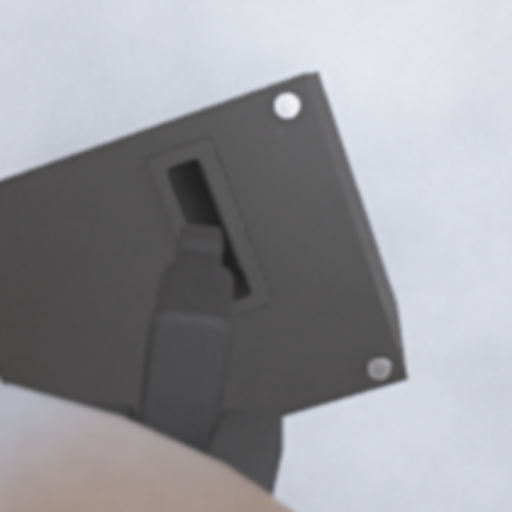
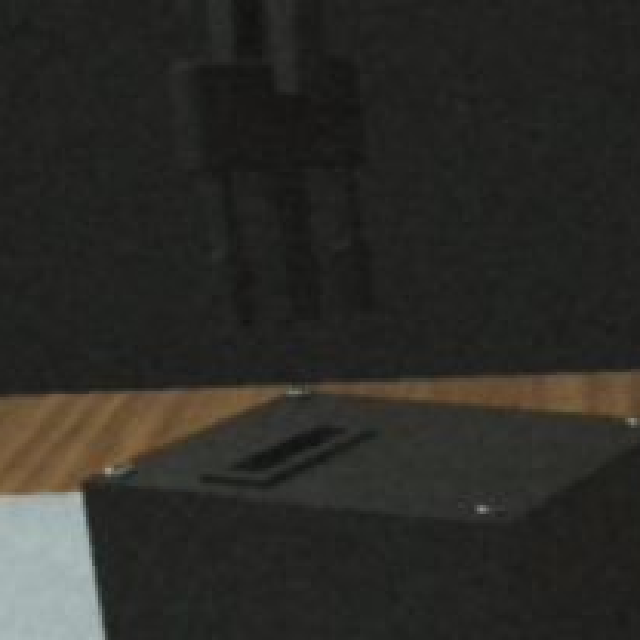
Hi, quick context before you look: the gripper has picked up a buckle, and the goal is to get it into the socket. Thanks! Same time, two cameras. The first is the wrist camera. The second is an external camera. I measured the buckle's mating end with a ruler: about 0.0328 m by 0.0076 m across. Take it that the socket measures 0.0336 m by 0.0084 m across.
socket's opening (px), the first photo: (209, 233)
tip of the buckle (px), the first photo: (192, 297)
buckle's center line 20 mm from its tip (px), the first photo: (187, 343)
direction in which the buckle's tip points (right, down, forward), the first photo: [-0.15, -0.32, 0.94]
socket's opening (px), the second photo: (290, 448)
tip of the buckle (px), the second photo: (301, 320)
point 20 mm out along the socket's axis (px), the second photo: (279, 349)
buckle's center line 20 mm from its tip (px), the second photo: (285, 218)
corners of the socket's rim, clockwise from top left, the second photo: (223, 469), (318, 425), (353, 428), (260, 472)
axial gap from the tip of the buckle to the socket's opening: 2.43 cm
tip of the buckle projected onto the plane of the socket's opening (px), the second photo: (313, 439)
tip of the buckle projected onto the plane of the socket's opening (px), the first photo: (217, 263)

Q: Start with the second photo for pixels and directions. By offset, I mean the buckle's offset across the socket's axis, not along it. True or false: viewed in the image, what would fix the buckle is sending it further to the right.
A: False

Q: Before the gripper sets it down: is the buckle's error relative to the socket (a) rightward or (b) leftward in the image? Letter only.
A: a

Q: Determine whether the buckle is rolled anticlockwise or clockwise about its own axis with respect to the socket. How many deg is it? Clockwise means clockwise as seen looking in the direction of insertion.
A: 29.7 degrees clockwise

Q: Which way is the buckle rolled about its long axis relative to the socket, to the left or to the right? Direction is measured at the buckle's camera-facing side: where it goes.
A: left

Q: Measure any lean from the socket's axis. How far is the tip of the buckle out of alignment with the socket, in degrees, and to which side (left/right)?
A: 2.3 degrees, right

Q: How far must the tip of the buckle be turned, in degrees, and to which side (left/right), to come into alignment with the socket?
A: 2.3 degrees, left

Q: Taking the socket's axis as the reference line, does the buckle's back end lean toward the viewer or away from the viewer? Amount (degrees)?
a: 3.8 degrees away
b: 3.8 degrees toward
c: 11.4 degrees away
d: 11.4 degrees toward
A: c

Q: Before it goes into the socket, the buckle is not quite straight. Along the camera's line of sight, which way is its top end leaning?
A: Away from the camera

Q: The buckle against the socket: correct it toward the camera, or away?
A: toward the camera

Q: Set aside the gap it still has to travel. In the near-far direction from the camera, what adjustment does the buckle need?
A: Move it nearer the camera.

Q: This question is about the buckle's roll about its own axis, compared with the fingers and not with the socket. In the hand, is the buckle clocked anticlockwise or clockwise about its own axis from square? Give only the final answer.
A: clockwise

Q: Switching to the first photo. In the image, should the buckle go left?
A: Yes

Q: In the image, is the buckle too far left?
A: No
